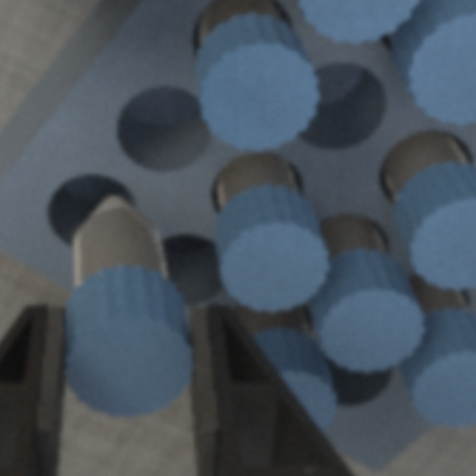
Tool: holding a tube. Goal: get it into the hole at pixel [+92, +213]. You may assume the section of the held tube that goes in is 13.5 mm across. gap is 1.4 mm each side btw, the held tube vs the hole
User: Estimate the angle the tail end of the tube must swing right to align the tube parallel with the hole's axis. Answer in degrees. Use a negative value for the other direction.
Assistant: -3
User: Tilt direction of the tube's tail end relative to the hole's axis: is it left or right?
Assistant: right
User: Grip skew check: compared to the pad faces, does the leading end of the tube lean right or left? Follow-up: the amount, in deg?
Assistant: 3 deg left
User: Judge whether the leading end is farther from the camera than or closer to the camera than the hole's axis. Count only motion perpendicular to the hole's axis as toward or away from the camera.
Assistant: closer
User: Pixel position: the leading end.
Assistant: (113, 205)
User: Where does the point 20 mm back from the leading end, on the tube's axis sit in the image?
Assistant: (120, 274)
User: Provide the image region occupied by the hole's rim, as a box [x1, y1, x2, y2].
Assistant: [47, 173, 138, 251]
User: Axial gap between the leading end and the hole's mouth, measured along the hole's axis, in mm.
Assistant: 10.0 mm
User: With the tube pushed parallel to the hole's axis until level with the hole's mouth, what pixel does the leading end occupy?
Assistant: (114, 176)
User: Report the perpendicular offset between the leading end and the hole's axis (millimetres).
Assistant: 8.6
